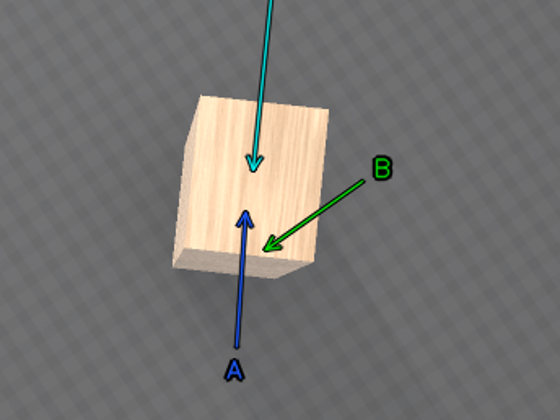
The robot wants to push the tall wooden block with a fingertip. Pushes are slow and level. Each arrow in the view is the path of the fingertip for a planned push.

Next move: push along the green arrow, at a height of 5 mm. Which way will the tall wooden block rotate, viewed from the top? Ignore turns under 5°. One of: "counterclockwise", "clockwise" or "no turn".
clockwise

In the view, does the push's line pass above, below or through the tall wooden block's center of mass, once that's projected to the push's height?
Below it

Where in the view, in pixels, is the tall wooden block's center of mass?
(241, 197)
